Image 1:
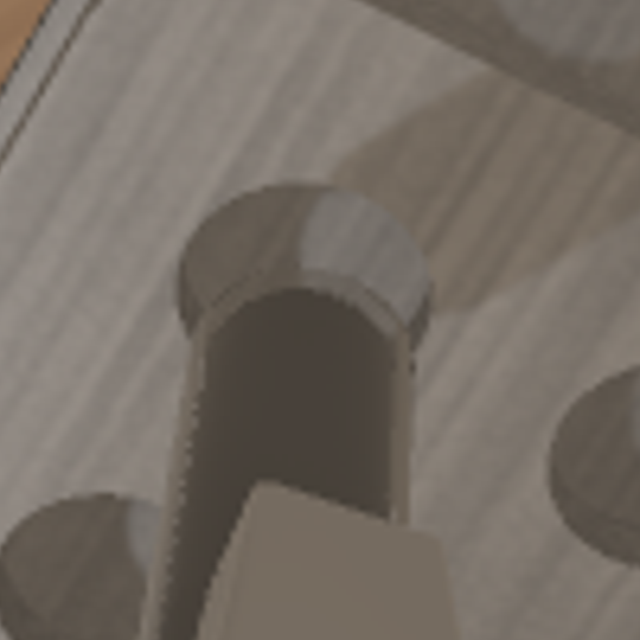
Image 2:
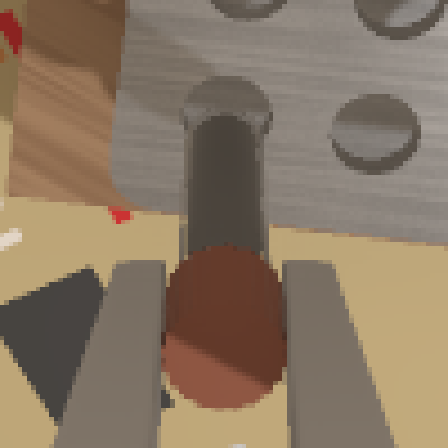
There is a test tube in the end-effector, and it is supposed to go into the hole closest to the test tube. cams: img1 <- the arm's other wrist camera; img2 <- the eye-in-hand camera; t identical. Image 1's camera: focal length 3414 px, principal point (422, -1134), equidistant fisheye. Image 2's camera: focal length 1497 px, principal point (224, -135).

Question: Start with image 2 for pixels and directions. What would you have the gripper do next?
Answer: It's lined up and straight, so slide it straight in.
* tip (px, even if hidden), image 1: (302, 354)
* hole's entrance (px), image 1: (303, 295)
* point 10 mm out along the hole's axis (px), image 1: (292, 394)
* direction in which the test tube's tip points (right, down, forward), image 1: [0.02, -0.06, 1.00]
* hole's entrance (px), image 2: (226, 116)
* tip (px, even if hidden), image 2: (224, 139)
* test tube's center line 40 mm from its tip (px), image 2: (224, 321)
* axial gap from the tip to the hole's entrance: 6.7 mm
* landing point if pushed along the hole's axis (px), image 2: (224, 115)
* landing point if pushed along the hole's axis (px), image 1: (310, 289)
